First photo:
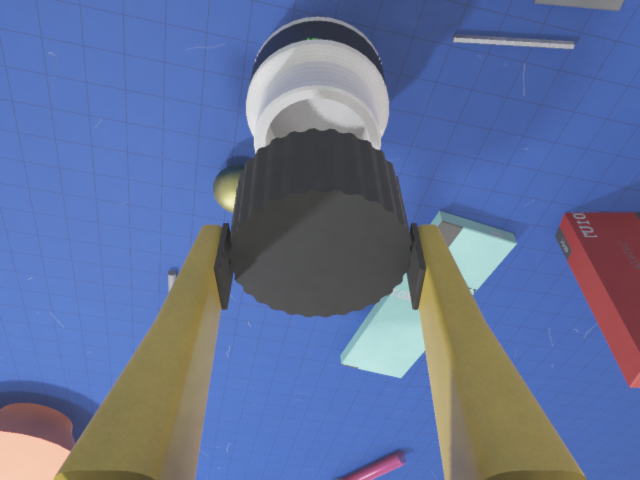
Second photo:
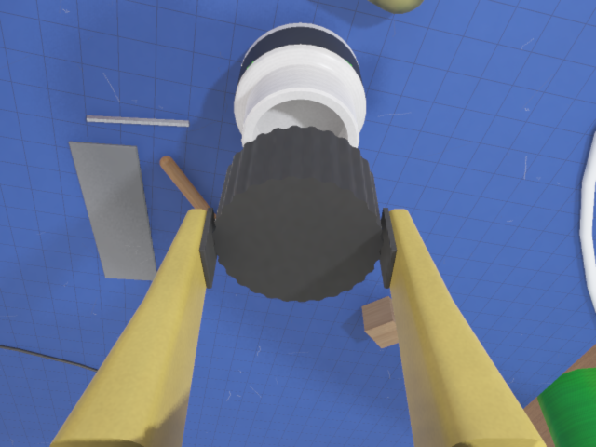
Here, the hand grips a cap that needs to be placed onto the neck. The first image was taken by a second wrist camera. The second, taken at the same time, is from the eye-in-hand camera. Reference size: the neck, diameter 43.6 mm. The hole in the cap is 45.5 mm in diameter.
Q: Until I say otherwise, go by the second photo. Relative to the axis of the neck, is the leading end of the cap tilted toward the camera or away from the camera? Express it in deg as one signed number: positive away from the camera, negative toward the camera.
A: +2

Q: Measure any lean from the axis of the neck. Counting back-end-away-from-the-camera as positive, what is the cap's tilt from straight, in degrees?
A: -2 degrees

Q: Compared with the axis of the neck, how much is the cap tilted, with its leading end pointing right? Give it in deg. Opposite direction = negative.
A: +1

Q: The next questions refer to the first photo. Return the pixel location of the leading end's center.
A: (318, 198)

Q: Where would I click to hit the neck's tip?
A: (317, 146)

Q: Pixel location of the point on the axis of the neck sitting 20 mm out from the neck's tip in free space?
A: (317, 180)

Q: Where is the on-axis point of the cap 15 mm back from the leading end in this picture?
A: (319, 232)

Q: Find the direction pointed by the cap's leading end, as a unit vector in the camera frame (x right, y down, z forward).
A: [-0.03, -0.70, 0.71]

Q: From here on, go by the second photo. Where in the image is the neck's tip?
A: (300, 142)

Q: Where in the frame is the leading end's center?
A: (299, 191)

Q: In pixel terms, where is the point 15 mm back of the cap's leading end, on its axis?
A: (298, 221)

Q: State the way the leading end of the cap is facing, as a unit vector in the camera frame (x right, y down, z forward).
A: [0.03, -0.65, 0.76]

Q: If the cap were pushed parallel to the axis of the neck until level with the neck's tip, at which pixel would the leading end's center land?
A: (299, 142)

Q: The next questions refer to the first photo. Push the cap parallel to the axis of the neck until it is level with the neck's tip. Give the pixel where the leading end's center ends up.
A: (318, 145)
